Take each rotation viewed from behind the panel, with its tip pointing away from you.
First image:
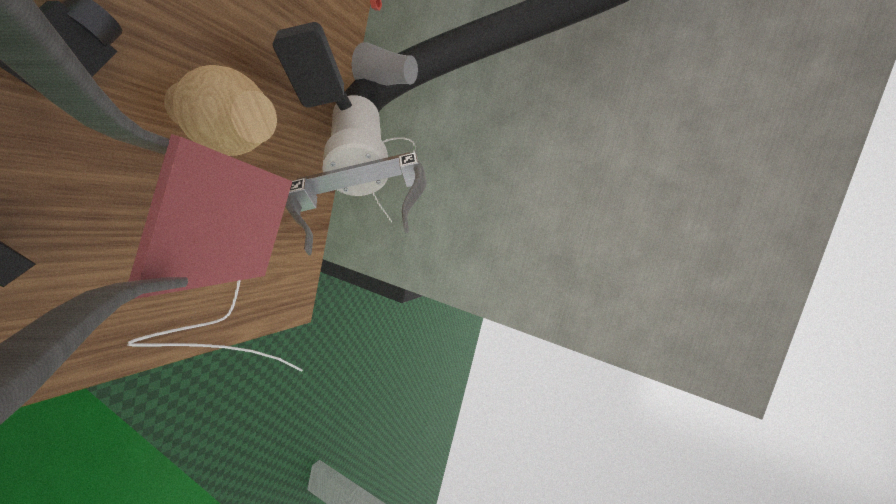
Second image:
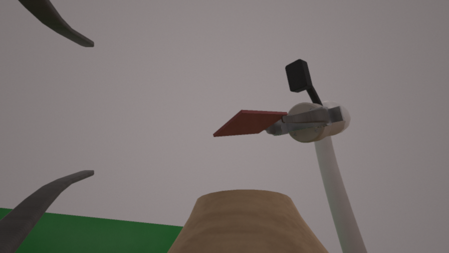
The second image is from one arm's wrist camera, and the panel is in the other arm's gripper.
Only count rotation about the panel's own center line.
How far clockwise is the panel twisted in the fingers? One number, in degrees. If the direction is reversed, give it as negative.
16
